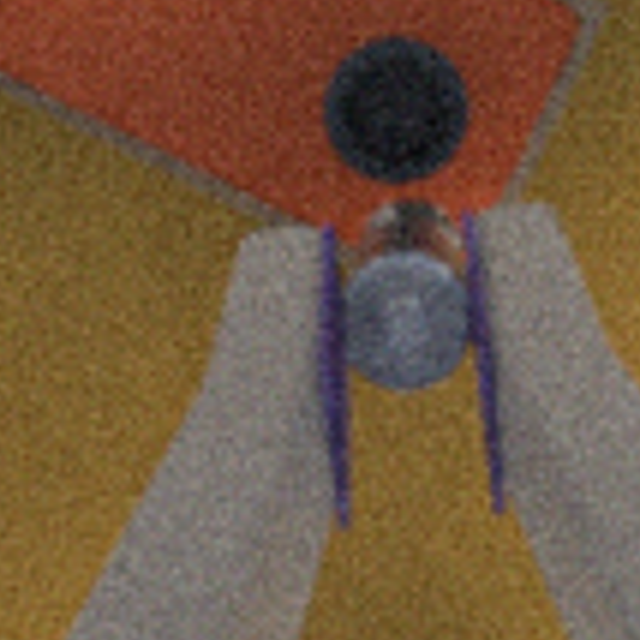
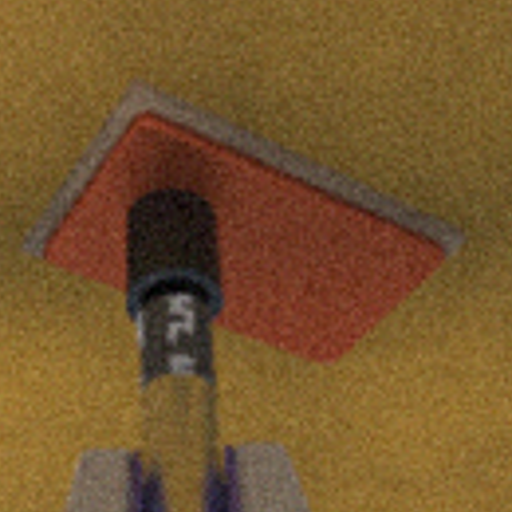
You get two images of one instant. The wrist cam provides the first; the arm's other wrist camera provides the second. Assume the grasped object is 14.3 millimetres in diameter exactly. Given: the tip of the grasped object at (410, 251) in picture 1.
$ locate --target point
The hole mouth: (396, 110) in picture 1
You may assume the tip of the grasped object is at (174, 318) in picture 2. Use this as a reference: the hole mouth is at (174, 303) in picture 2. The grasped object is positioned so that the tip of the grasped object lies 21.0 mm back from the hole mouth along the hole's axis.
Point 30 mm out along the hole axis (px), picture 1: (392, 115)
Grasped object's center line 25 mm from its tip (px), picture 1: (408, 282)
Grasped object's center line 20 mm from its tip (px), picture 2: (178, 398)
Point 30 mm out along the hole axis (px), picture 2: (179, 412)
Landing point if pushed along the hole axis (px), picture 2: (171, 243)
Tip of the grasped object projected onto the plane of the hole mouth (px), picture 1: (411, 235)
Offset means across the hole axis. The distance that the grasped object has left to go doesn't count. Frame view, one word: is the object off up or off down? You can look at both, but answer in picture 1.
down
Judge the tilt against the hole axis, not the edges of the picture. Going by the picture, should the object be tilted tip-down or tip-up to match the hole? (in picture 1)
tip-down
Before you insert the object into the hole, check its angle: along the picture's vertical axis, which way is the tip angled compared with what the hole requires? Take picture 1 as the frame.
Up
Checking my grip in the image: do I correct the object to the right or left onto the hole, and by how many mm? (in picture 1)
Left, 2 mm
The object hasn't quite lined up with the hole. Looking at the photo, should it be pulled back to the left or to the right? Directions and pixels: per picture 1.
It should be pulled back to the left.
